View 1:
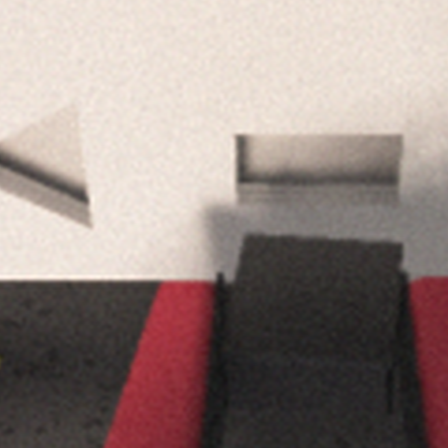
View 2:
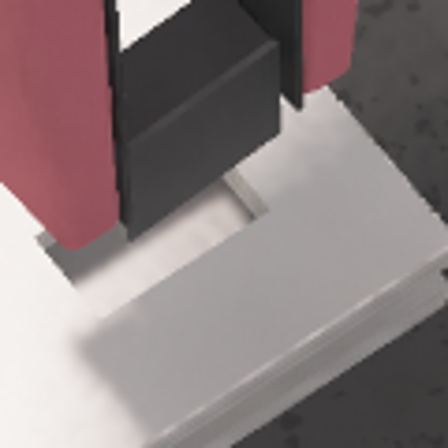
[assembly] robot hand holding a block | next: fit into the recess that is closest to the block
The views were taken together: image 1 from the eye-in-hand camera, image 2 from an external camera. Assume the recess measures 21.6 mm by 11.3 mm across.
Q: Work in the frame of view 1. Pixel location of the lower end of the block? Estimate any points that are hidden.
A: (324, 262)
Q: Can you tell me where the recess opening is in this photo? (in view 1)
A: (318, 170)
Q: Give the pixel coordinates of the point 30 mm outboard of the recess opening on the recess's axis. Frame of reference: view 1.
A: (321, 328)
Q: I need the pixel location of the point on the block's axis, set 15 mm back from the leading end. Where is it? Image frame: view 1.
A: (311, 347)
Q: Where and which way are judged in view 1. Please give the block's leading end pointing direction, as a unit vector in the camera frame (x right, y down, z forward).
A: [0.09, -0.70, 0.71]
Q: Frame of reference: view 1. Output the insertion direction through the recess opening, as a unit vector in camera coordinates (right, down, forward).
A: [-0.02, -0.71, 0.71]
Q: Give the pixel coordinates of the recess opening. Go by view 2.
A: (152, 223)
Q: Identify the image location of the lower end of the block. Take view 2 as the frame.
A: (177, 158)
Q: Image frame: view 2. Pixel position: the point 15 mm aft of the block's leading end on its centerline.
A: (173, 95)
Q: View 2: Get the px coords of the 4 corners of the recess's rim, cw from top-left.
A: (32, 237), (203, 128), (270, 209), (99, 320)
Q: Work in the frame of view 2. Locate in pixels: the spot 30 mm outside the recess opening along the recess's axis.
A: (170, 82)
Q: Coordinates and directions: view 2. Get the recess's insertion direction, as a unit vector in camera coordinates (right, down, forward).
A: [0.01, 0.48, 0.88]
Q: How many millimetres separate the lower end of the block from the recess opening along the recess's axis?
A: 16.3 mm
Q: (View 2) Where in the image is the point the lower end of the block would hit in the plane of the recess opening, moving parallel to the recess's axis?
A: (166, 233)
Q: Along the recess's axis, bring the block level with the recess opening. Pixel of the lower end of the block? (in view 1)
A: (322, 181)
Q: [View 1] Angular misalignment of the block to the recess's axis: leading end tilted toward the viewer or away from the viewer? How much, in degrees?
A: 0°
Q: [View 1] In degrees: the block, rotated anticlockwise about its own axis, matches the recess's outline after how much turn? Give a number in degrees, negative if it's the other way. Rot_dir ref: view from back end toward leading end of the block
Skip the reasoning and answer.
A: -1
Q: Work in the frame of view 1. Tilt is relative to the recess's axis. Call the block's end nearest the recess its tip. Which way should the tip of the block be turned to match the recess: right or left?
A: Left
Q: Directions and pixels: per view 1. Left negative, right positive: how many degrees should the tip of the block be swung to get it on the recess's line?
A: -6°
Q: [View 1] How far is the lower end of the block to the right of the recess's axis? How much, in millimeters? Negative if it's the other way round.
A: 0.5
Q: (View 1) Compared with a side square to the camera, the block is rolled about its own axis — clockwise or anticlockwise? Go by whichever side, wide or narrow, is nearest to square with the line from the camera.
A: anticlockwise
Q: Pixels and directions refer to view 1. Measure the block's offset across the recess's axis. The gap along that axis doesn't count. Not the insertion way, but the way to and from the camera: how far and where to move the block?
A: 1.8 mm closer to the camera
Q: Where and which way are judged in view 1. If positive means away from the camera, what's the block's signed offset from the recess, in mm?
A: +1.8 mm
